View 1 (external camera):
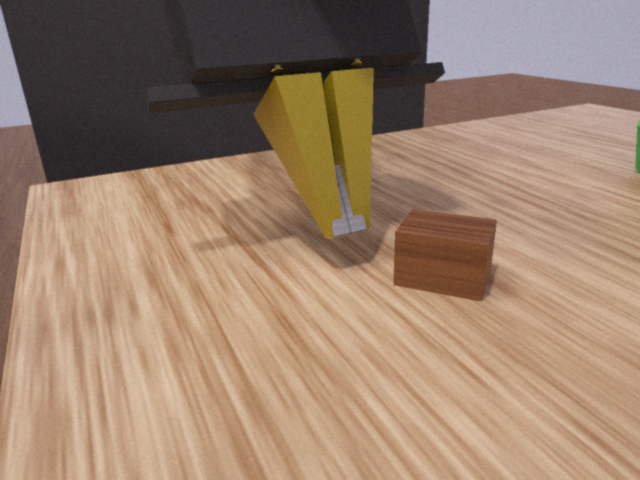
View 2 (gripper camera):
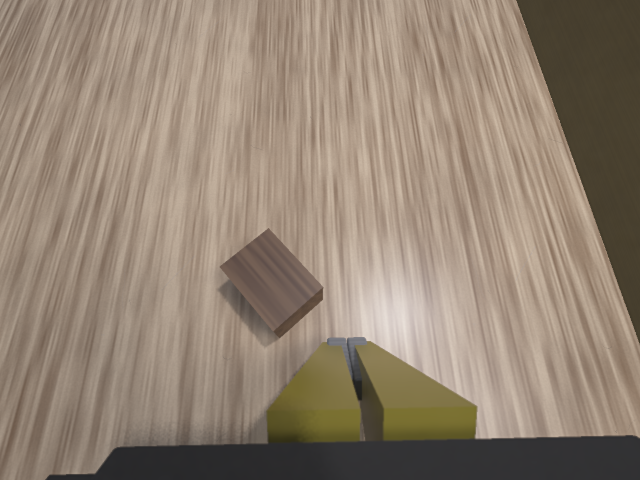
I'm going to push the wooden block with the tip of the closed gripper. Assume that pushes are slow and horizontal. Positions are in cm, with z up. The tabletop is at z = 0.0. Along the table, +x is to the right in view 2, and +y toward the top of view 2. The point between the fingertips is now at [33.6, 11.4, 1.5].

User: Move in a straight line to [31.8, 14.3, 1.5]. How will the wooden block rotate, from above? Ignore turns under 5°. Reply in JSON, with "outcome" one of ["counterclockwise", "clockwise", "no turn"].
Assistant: {"outcome": "counterclockwise"}

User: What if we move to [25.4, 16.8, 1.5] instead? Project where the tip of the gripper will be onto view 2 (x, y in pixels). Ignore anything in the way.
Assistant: [153, 218]

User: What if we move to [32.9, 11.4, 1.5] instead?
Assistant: [328, 346]
